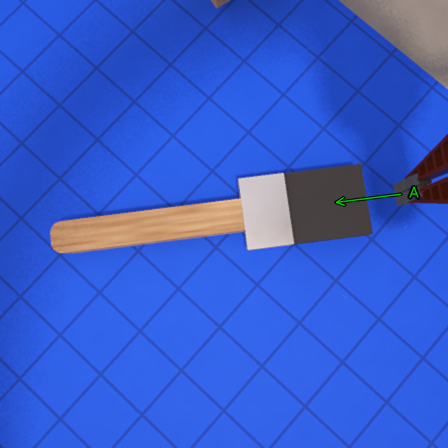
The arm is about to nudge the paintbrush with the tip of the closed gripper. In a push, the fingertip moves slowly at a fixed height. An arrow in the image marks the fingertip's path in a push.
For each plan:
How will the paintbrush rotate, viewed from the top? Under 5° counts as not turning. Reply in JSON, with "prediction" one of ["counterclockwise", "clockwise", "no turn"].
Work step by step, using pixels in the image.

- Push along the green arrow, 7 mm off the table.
Center of mass: (237, 216)
Path: (400, 194) to (336, 202)
Looking along the push, its line passes 1 mm right of the center of mass.
That leaves almost no lever to turn it.
Answer: {"prediction": "no turn"}
